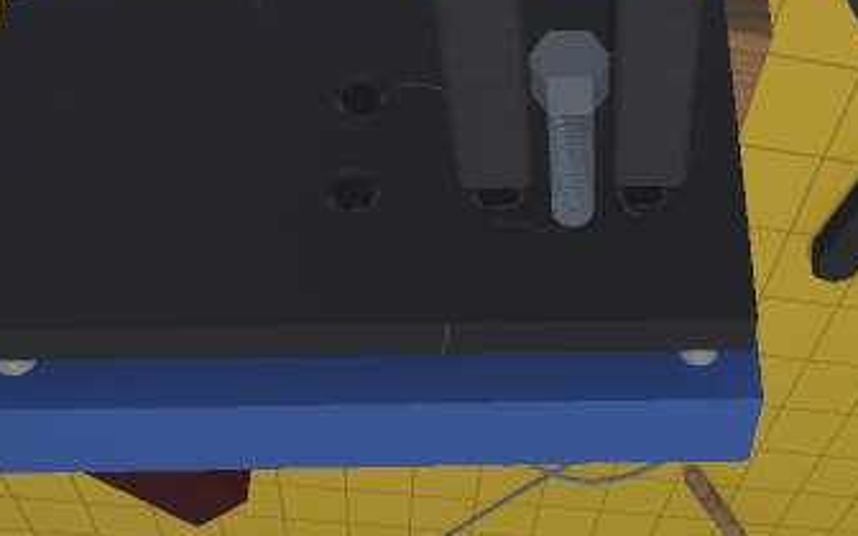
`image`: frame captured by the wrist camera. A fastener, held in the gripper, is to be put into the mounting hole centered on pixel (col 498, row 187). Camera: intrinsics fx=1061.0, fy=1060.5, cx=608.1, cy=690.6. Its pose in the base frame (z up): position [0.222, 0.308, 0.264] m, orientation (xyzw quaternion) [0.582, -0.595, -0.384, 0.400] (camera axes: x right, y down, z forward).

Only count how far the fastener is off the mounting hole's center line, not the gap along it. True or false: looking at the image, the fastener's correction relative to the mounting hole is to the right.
False
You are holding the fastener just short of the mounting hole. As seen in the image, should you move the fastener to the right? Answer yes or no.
No
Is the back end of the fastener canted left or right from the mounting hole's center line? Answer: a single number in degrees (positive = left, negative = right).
0.0
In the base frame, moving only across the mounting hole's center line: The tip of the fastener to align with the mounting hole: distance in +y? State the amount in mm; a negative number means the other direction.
8.9
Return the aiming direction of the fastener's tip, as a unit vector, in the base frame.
[-1.00, 0.02, 0.00]
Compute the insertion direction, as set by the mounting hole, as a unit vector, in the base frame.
[-1.00, 0.02, 0.00]
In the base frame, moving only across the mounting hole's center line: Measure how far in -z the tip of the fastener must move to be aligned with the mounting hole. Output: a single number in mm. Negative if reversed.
4.2
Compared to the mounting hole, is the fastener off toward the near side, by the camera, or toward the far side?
Toward the near side, 4.6 mm.
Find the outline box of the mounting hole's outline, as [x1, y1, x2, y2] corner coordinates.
[475, 171, 520, 204]
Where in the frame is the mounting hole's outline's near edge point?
(498, 205)
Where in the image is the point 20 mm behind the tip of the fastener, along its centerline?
(569, 54)
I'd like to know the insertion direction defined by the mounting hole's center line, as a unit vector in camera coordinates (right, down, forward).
[-0.01, 0.39, 0.92]
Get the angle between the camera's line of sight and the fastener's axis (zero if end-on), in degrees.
47.0°
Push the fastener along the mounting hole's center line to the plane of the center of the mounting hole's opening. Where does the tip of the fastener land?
(572, 213)
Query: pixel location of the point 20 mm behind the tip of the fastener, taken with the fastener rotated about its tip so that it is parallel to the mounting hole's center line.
(569, 54)
